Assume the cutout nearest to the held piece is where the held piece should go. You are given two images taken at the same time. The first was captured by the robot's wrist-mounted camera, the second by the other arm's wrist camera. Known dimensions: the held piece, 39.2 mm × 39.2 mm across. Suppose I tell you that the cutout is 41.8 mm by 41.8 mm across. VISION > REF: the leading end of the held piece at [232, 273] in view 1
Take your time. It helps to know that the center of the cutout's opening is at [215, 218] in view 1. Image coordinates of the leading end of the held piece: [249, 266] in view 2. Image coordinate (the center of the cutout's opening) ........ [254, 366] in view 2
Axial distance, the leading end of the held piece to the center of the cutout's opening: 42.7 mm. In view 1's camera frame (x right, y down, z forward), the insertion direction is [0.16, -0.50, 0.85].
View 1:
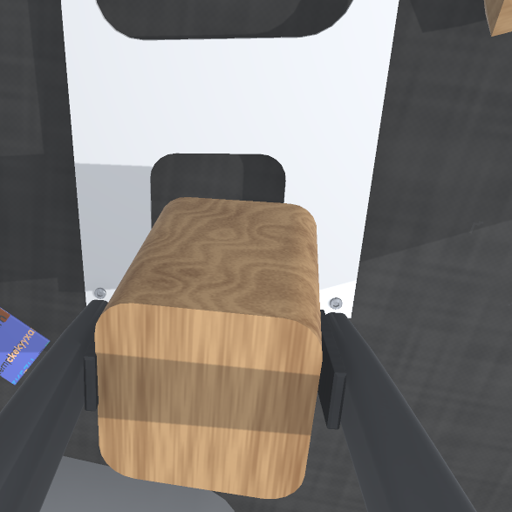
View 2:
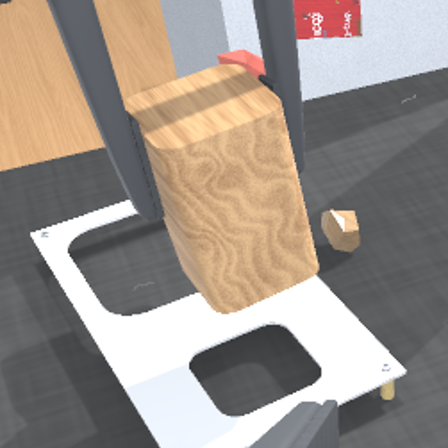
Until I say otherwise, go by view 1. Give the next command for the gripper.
Swing the held piece's back end 4.1 degrees to the right, pivoting on its tip. Move the held piece 6 mm to the left and 2 mm further from the camera. Then slide it straight in.
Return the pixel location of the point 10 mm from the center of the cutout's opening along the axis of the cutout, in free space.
[214, 230]
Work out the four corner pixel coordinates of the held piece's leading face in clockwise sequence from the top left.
[159, 195], [320, 205], [301, 346], [158, 330]
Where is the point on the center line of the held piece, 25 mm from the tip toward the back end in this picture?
[222, 317]
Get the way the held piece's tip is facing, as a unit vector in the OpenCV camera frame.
[0.23, -0.46, 0.86]
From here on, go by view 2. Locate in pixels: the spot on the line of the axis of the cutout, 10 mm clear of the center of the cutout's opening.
[250, 346]
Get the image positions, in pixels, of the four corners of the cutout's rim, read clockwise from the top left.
[180, 356], [278, 316], [330, 376], [227, 423]
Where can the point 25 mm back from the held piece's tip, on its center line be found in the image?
[230, 204]
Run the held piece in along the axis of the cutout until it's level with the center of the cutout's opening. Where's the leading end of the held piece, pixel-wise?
[268, 357]
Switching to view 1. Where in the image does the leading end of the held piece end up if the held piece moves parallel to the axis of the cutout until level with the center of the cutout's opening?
[236, 213]
